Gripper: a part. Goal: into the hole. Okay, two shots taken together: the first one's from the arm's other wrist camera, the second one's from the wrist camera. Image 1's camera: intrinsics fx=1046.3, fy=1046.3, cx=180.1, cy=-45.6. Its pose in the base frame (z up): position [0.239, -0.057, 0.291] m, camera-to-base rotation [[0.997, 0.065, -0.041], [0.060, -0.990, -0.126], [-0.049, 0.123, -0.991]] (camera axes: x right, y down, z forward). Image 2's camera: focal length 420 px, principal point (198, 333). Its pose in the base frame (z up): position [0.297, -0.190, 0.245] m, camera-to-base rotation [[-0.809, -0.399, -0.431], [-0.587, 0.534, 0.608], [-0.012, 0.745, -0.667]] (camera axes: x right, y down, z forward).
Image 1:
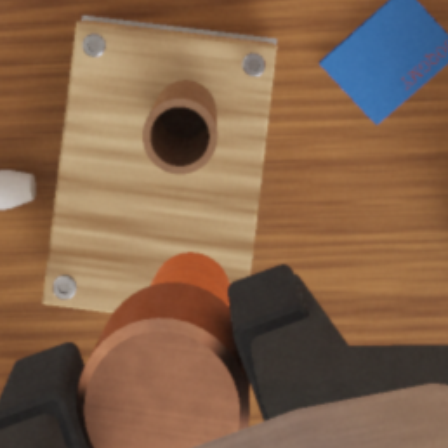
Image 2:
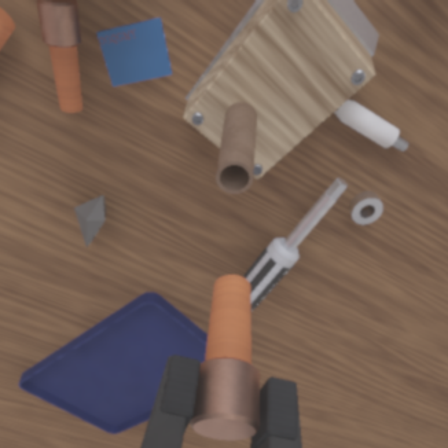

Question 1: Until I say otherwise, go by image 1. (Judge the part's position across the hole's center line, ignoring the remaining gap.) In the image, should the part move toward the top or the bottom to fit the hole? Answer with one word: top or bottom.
top
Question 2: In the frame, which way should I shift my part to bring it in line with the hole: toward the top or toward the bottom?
top
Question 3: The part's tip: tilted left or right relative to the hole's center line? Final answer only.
right
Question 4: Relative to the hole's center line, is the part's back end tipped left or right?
left
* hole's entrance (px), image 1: (179, 136)
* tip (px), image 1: (191, 292)
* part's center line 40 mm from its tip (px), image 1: (167, 389)
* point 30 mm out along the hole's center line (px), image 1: (174, 158)
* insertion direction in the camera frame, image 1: [0.03, 0.04, 1.00]
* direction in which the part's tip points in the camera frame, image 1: [0.08, 0.06, 1.00]
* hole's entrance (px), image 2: (234, 178)
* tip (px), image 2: (232, 286)
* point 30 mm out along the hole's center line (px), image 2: (229, 224)
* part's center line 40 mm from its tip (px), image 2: (225, 407)
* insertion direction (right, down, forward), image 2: [0.11, -0.82, 0.56]
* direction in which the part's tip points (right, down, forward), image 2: [0.09, -0.84, 0.53]
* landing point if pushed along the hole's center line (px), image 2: (244, 151)
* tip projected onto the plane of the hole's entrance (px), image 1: (198, 195)
